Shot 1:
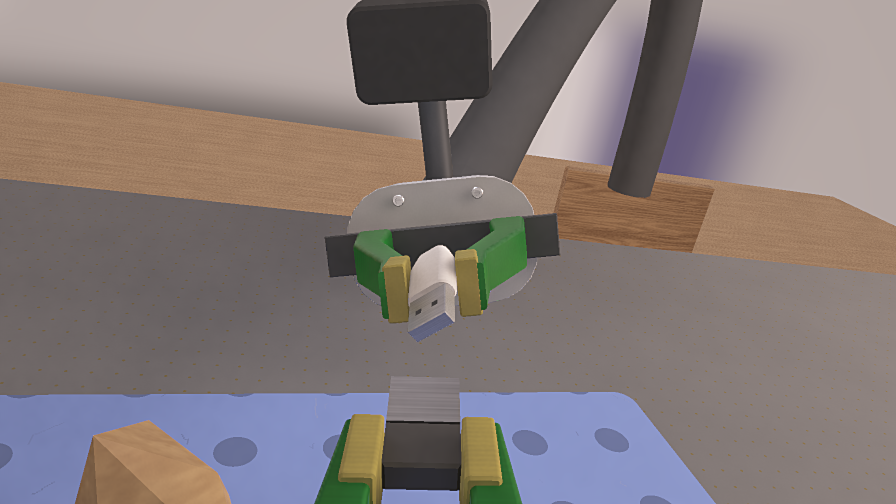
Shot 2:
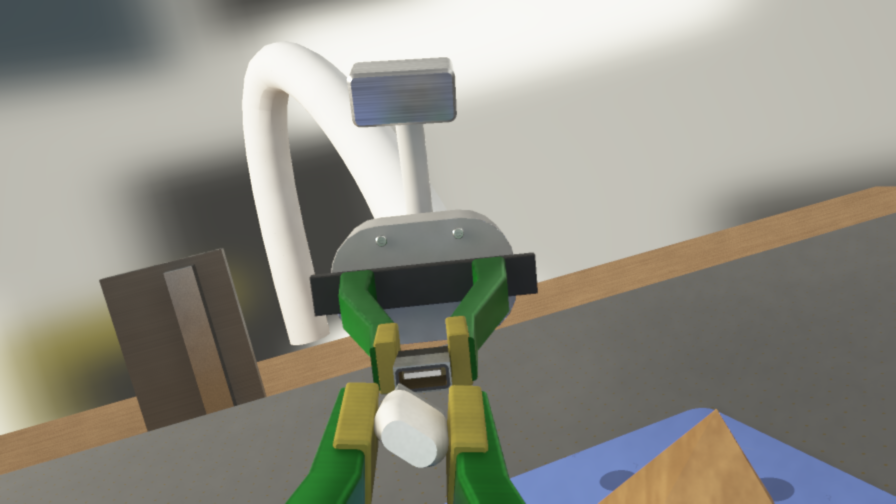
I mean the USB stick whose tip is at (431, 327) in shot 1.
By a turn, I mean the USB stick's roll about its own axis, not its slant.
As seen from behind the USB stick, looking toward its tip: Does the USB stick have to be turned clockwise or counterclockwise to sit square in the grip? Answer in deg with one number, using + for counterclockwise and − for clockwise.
30
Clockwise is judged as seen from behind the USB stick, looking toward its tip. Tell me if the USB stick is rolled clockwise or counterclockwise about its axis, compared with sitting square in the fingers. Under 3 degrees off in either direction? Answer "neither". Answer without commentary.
Clockwise
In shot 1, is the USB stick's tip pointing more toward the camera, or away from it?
Toward
